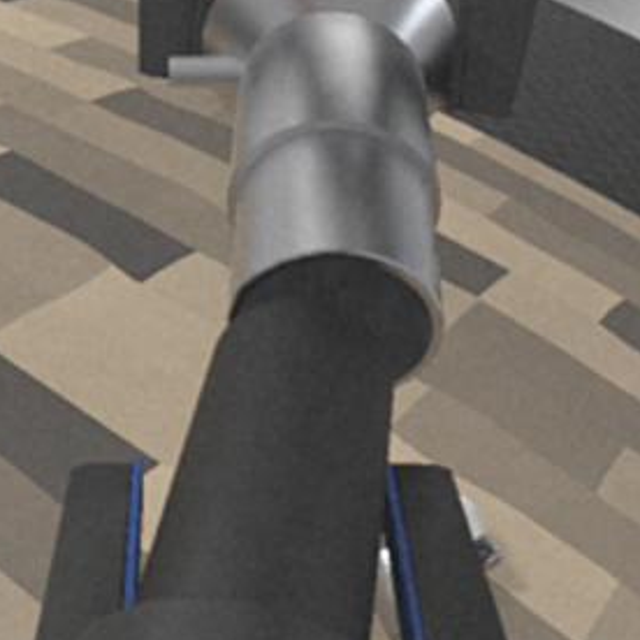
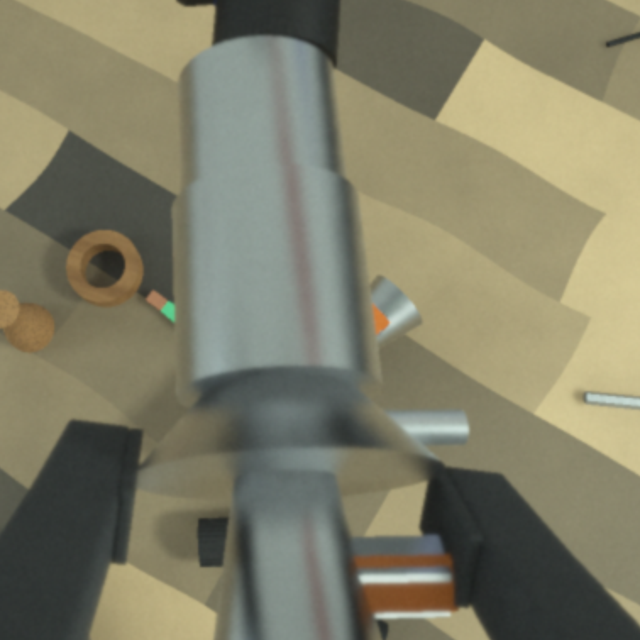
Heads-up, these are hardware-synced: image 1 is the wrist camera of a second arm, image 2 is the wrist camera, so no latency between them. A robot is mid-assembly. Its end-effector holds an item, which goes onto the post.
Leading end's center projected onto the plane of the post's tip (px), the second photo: [257, 51]
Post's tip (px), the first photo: [302, 377]
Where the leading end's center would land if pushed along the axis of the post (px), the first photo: [330, 359]

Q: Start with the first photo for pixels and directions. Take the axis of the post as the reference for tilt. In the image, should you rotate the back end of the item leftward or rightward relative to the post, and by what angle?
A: Rightward, 6.9°

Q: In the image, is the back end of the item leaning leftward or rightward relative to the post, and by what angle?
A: Leftward, 6.9°

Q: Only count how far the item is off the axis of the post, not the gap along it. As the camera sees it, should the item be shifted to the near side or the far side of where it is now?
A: the far side

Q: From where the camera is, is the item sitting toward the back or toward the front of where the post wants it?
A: front

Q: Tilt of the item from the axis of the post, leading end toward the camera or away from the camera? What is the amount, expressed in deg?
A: Away, 11.3°

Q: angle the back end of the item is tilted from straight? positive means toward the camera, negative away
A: +11.3°
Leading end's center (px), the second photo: [255, 81]
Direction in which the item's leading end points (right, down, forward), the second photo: [-0.02, -0.90, 0.44]
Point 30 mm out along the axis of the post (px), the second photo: [261, 226]
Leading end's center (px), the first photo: [335, 332]
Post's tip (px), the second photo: [273, 61]
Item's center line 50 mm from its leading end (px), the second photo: [276, 367]
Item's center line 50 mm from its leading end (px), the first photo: [332, 104]
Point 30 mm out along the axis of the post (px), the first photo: [326, 253]
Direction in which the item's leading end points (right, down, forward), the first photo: [-0.08, 0.85, -0.52]

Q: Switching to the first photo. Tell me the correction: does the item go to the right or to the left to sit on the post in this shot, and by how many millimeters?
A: To the left, 2.9 millimeters

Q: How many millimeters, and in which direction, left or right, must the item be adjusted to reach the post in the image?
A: 2.9 mm, left
